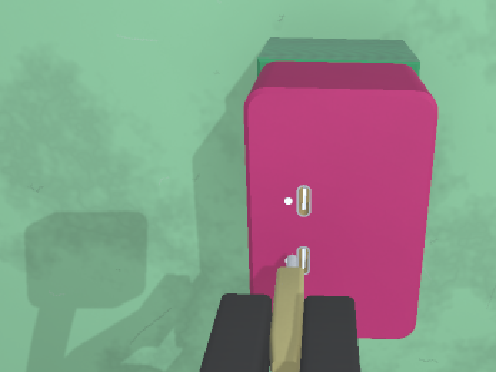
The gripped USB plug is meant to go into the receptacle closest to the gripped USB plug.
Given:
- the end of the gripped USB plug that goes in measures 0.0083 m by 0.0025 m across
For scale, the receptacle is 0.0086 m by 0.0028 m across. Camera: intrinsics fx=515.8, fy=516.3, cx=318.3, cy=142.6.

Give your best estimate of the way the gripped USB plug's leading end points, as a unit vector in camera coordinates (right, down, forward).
[-0.01, -0.37, 0.93]
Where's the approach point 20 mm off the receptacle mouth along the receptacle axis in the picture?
(299, 307)
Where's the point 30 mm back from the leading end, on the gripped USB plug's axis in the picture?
(286, 348)
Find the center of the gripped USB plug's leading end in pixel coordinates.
(292, 266)
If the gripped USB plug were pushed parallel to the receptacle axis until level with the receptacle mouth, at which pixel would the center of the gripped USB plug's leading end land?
(293, 257)
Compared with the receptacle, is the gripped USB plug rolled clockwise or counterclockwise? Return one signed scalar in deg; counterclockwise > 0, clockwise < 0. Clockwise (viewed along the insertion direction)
0.0
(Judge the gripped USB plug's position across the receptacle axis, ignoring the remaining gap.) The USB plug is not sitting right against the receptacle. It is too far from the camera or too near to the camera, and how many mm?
Too near to the camera, by 0.8 mm.
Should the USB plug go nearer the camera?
No
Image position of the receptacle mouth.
(303, 260)
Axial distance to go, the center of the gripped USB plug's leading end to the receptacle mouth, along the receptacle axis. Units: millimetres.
4.5 mm
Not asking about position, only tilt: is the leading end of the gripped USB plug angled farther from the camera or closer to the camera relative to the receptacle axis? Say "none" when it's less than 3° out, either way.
none
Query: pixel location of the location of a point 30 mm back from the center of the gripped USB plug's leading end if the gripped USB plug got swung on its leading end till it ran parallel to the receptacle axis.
(283, 346)
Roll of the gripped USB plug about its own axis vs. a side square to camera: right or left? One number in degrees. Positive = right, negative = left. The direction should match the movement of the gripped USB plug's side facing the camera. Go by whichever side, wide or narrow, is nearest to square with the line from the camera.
-3.4
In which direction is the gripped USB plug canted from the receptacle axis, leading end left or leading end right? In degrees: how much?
Left, 1.2°
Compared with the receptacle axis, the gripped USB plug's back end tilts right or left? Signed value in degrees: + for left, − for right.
-1.2
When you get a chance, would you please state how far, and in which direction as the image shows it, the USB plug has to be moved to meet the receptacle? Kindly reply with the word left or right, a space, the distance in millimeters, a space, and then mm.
right 3.0 mm
